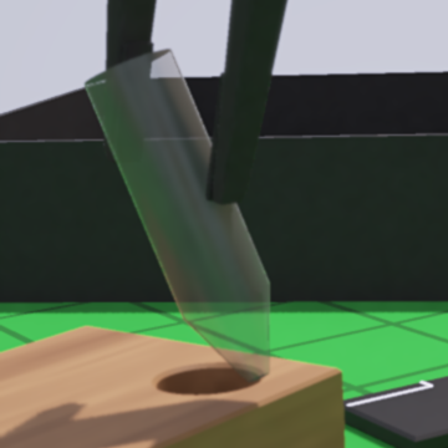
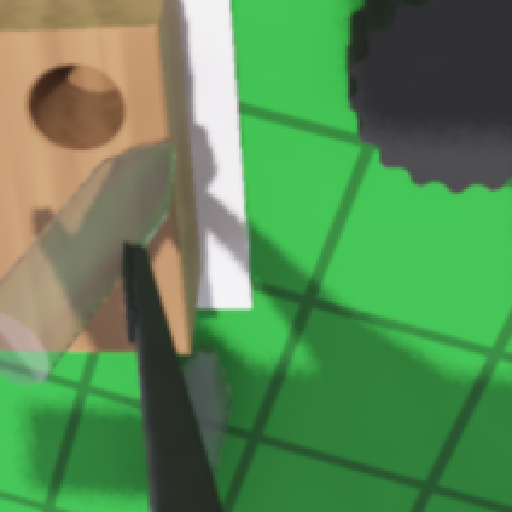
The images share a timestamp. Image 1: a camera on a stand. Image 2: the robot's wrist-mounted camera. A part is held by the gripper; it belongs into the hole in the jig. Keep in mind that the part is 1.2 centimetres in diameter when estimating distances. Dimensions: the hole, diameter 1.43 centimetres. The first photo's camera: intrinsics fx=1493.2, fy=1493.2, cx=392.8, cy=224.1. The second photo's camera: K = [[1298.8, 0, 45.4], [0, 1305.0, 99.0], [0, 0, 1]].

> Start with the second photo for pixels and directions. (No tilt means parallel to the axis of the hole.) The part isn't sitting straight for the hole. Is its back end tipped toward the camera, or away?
Away
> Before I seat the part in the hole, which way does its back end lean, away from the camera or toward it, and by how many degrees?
Away from the camera, by 13 degrees.
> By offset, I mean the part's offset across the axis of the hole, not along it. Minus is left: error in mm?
14 mm
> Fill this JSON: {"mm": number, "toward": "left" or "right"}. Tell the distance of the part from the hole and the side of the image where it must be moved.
{"mm": 14, "toward": "left"}
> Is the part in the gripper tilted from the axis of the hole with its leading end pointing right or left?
right
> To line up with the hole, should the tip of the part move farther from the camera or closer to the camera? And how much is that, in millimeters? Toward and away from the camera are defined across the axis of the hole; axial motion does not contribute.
0 mm
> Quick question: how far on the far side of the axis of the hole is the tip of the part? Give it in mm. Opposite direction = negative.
0
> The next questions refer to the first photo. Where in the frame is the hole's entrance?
[208, 378]
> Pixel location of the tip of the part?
[258, 377]
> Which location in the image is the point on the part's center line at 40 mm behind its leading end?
[137, 90]
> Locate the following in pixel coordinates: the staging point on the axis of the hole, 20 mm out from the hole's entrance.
[200, 235]
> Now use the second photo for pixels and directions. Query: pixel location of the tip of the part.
[165, 149]
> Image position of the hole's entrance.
[75, 110]
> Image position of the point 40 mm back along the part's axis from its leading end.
[21, 330]
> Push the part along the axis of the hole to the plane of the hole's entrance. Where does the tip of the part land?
[168, 137]
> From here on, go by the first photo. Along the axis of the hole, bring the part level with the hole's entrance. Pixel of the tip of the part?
[260, 402]
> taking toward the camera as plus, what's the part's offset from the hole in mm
+12 mm
